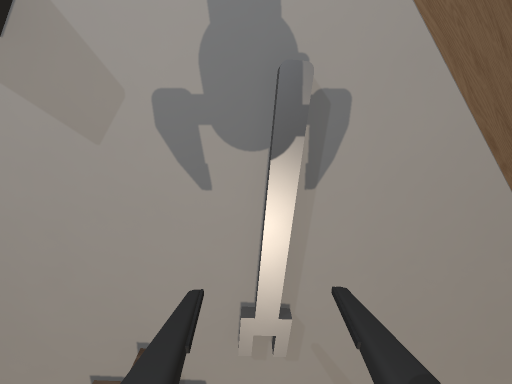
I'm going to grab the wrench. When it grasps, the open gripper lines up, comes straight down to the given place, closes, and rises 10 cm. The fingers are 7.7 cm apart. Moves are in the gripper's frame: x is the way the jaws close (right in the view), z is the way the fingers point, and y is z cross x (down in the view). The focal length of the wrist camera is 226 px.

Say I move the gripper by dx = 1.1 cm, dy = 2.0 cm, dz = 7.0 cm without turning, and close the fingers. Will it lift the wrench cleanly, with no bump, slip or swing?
Yes.

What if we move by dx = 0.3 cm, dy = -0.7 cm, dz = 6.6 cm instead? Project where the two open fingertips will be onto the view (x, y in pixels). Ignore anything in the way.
(221, 227) and (309, 226)

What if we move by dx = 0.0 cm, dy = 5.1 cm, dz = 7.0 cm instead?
(221, 280) and (301, 278)

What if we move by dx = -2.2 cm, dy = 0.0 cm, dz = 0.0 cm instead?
(167, 292) and (295, 289)

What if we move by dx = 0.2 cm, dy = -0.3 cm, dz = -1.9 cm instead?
(200, 314) and (348, 311)
